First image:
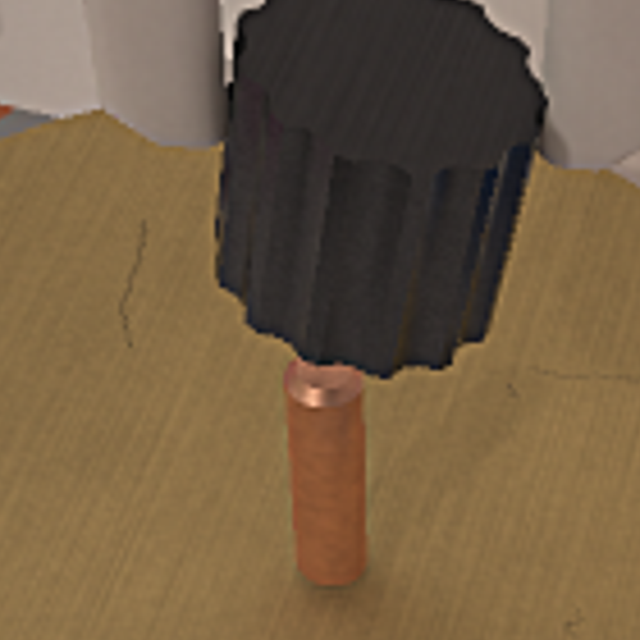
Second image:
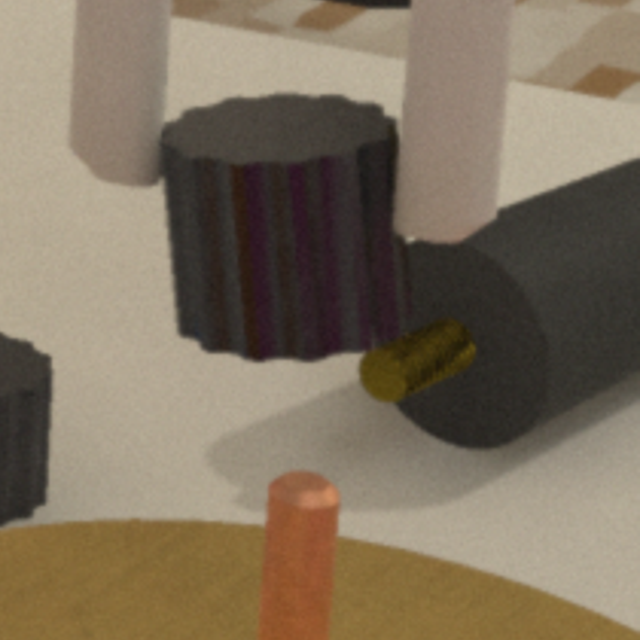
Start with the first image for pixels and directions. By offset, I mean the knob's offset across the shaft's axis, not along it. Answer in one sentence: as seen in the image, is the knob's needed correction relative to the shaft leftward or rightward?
Its needed correction is leftward.

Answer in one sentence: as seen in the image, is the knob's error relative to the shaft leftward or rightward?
Its error is rightward.

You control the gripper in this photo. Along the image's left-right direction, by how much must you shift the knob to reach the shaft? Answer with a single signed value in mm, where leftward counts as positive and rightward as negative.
+2.3 mm

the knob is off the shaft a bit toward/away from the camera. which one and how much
toward, 3.1 mm

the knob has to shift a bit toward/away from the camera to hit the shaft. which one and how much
away, 3.1 mm

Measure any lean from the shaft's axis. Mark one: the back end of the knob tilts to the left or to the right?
right

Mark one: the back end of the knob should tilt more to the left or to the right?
left

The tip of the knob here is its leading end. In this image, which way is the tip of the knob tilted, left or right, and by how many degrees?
Left, 9 degrees
